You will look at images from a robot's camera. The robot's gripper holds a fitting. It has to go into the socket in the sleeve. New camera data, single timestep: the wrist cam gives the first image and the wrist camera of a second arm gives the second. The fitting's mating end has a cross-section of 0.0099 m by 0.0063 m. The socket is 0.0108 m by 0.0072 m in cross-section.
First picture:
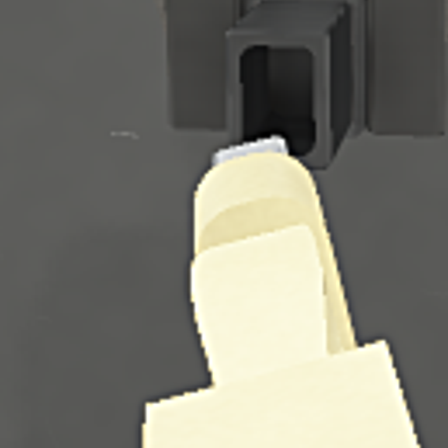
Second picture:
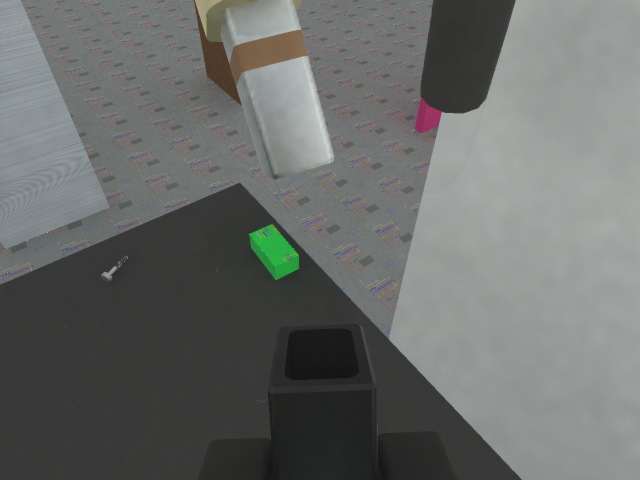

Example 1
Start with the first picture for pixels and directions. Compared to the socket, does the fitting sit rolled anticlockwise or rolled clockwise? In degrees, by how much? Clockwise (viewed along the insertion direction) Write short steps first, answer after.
Across its leading end, its midline runs from (226, 205) to (294, 188)
Matched to the socket, that would run from (225, 198) to (295, 195)
So it's rolled about 13° anticlockwise
Answer: 13 degrees anticlockwise

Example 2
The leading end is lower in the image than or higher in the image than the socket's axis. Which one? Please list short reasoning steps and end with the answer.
Leading end at (260, 196), socket at (277, 101)
Gap along the axis ≈ 18.8 mm
Pushed straight in, it lands at (297, 138)
Its miss has a component of 36.6 px toward the bottom of the picture
Scale that way ≈ 10.08 px/mm
Offset = 36.6 / 10.08 = 3.6 mm
Answer: Lower

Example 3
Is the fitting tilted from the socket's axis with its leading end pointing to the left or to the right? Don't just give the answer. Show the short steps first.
Leading end at (260, 196)
30 mm back along its center line: (281, 330)
If it were straight, that would be at (176, 333)
The difference has a component of 102.7 px to the right
At about 14.84 px/mm, that's 102.7 / 14.84 = 6.9 mm
Its tail end leans asin(6.9 / 30) = 13° that way, so its leading end points to the left
Answer: Left
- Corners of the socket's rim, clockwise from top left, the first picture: (239, 45), (314, 46), (315, 156), (242, 154)
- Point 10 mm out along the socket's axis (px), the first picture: (258, 128)
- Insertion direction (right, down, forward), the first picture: [0.10, -0.20, 0.97]
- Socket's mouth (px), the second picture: (321, 351)
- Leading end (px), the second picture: (296, 168)
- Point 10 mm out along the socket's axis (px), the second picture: (317, 259)
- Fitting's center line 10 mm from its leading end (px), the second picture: (268, 69)
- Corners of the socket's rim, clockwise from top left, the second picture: (289, 330), (351, 327), (360, 377), (283, 380)
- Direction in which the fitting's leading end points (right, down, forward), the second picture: [0.26, 0.94, 0.23]
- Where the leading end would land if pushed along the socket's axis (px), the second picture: (304, 336)

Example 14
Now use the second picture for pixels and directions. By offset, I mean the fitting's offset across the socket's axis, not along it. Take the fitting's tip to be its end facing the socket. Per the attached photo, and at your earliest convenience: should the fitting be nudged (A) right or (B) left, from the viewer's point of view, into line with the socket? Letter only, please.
A

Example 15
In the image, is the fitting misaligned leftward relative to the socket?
Yes

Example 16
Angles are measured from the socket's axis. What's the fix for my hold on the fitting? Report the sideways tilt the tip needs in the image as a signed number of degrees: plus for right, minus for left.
-13°

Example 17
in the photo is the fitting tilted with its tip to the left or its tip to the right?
right
